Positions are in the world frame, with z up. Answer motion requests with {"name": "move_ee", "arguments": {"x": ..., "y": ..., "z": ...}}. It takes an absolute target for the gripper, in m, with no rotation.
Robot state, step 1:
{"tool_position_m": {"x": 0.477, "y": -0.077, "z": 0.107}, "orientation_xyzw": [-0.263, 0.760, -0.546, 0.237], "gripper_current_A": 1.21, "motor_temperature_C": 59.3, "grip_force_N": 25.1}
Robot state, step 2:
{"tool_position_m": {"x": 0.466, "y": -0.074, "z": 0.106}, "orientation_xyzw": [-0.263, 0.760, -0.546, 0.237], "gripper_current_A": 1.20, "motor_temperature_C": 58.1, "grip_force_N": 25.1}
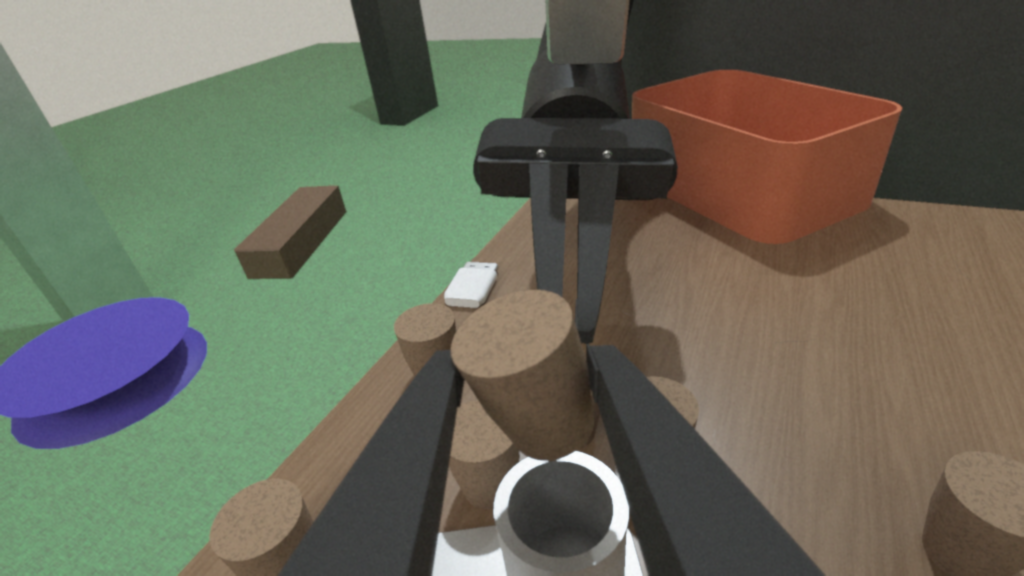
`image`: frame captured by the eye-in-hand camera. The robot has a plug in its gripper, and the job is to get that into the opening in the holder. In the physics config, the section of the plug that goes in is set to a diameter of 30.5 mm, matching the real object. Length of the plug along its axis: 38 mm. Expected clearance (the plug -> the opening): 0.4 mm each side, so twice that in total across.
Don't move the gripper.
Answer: {"name": "move_ee", "arguments": {"x": 0.466, "y": -0.074, "z": 0.106}}

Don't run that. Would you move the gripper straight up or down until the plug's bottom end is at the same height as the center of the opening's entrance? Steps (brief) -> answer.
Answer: Now at {"x": 0.466, "y": -0.074, "z": 0.106}
Move by {"x": 0.000, "y": 0.000, "z": -0.021}
x: 0.466 + 0.000 = 0.466
y: -0.074 + 0.000 = -0.074
z: 0.106 - 0.021 = 0.085
=> {"name": "move_ee", "arguments": {"x": 0.466, "y": -0.074, "z": 0.085}}
